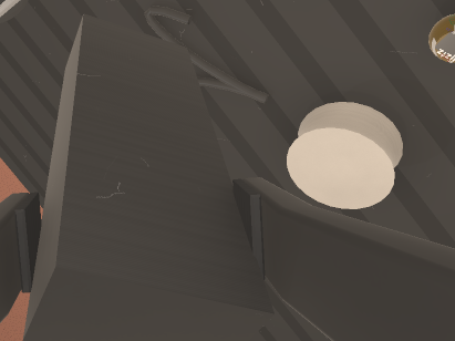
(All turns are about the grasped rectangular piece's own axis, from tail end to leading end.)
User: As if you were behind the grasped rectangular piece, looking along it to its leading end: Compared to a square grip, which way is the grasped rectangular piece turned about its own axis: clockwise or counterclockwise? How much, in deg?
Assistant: 24° clockwise
